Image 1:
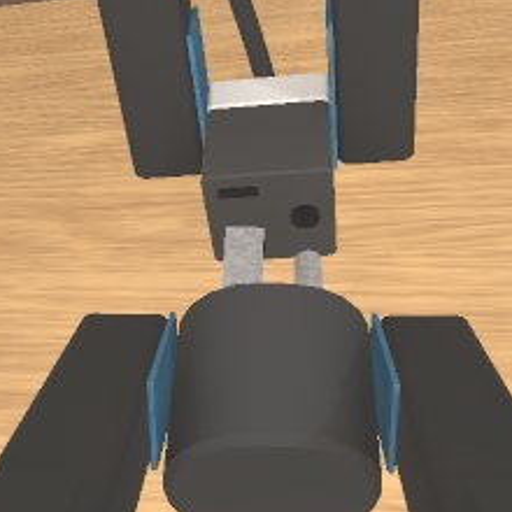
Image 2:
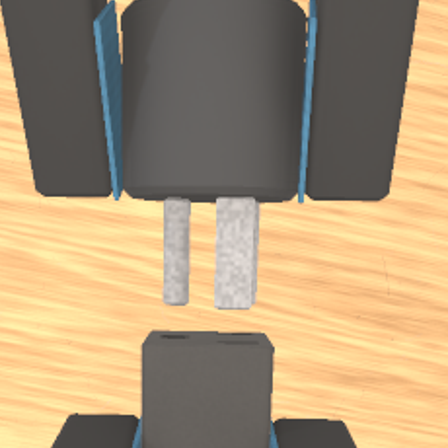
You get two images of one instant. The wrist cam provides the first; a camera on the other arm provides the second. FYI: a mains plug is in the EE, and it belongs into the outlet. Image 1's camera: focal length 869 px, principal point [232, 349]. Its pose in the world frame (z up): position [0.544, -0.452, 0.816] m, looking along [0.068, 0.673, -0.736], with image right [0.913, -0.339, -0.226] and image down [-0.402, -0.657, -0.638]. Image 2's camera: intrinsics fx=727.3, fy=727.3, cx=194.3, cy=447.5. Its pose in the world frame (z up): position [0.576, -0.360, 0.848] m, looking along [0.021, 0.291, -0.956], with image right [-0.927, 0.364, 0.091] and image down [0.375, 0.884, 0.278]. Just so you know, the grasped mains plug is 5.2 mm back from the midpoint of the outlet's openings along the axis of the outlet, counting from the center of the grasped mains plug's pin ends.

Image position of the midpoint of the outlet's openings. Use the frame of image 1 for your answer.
[271, 219]
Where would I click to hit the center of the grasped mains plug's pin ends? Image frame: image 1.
[273, 257]
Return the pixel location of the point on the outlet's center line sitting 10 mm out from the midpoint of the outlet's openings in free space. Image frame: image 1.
[270, 259]
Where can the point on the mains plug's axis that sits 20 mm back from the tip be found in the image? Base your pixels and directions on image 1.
[272, 346]
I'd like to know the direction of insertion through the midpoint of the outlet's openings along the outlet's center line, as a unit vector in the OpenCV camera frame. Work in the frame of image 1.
[0.04, -0.77, 0.64]
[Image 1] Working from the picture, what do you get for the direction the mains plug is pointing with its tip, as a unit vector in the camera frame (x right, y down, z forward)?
[0.04, -0.77, 0.64]
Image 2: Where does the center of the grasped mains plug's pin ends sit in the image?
[207, 305]
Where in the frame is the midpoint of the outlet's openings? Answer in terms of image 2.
[207, 337]
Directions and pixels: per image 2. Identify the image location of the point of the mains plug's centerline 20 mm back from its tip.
[210, 188]
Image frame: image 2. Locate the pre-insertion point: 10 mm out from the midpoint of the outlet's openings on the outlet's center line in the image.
[209, 279]
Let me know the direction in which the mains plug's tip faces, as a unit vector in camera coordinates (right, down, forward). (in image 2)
[-0.02, 0.96, 0.27]
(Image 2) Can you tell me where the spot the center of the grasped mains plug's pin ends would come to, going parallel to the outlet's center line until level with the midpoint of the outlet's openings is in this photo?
[207, 334]
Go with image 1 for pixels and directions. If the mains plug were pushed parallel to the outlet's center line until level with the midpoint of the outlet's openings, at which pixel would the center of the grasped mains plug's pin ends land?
[273, 236]
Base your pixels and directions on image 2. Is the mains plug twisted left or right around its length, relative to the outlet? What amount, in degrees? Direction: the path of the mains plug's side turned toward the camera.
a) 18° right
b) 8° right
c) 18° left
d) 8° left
d
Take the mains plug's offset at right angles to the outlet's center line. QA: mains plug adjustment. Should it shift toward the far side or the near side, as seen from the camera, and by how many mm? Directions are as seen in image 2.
Near side, 4 mm
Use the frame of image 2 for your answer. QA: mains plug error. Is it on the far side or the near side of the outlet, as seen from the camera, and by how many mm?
Far side, 4 mm
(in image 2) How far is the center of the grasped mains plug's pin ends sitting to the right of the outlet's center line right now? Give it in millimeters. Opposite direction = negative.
0
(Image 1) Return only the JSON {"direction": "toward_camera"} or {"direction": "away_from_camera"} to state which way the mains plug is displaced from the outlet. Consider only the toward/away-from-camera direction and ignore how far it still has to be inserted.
{"direction": "away_from_camera"}
